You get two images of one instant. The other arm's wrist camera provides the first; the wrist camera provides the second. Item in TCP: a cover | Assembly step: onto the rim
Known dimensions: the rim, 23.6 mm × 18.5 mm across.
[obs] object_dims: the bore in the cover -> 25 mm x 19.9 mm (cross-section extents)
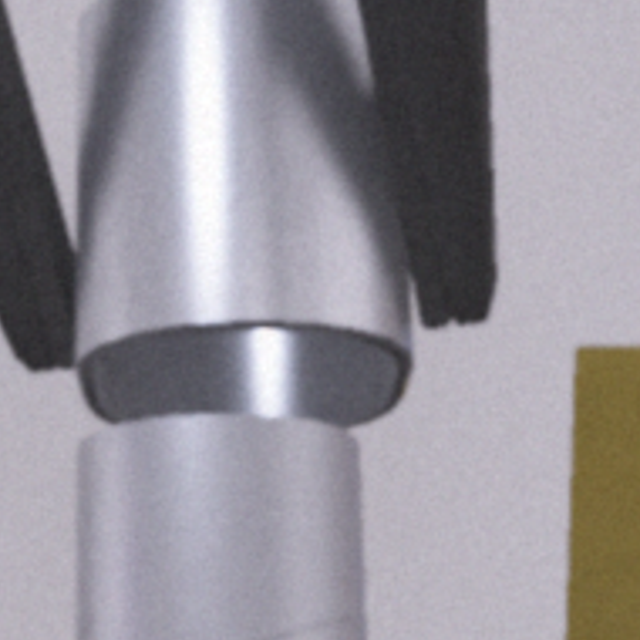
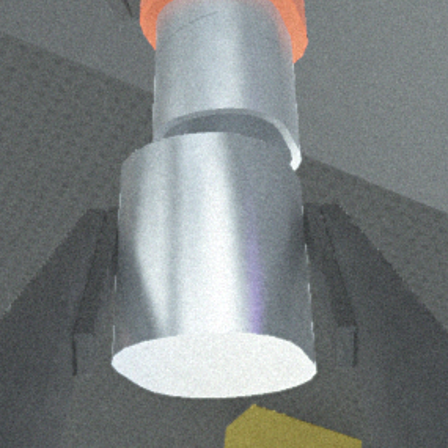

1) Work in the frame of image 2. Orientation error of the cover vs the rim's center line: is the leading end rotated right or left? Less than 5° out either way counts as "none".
none
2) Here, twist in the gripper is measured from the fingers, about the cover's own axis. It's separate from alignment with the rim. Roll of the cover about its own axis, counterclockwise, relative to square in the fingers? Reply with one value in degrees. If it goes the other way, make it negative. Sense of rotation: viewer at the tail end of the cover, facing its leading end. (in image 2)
18
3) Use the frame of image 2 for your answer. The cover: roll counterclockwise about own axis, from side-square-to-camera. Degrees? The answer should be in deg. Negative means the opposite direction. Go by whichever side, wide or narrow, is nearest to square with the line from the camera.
18
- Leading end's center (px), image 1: (244, 389)
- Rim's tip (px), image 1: (218, 463)
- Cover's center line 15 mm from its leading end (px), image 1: (240, 181)
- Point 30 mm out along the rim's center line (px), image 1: (212, 56)
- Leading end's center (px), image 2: (213, 180)
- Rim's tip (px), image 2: (228, 151)
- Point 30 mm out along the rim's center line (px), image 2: (234, 377)
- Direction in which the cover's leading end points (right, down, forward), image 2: [-0.04, -0.81, 0.59]
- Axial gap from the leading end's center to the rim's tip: 4.7 mm
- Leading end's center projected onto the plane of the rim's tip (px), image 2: (212, 149)
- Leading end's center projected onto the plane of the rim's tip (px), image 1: (246, 457)
